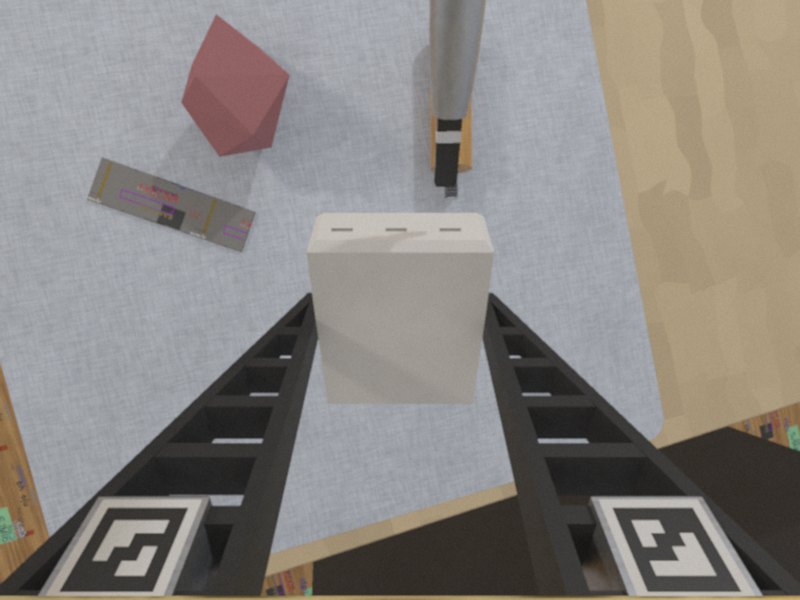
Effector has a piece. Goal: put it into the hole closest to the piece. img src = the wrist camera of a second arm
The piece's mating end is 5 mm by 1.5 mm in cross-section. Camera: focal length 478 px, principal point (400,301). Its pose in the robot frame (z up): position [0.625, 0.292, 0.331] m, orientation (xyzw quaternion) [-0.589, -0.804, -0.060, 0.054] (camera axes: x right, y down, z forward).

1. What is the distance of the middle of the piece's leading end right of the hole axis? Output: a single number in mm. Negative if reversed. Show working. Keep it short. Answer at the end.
Leading end at (445,185), hole at (450,229)
Gap along the axis ≈ 11.1 mm
Pushed straight in, it lands at (442,229)
Its miss has a component of 8.0 px left
Scale that way ≈ 4.21 px/mm
Offset = 8.0 / 4.21 = 1.9 mm
Answer: -1.9

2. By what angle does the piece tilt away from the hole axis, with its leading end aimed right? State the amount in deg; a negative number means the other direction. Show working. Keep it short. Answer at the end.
Leading end at (445,185)
30 mm back along its center line: (455,37)
If it were straight, that would be at (454,33)
The difference has a component of 1.3 px right
At about 5.46 px/mm, that's 1.3 / 5.46 = 0.2 mm
Its rear end leans asin(0.2 / 30) = 0° that way
Answer: 0

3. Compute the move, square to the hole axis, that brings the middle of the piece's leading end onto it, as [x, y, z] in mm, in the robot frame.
[-0.5, 1.8, 0.4]

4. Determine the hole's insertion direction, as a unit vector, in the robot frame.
[0.75, 0.34, -0.58]

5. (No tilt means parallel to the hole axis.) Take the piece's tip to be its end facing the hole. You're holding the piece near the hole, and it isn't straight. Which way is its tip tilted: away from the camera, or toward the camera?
away

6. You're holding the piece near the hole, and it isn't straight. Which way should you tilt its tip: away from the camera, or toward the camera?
toward
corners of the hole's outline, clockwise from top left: (439,227), (461,227), (461,231), (439,231)
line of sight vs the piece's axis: 61 deg
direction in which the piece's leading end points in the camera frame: [0.00, 0.73, 0.68]
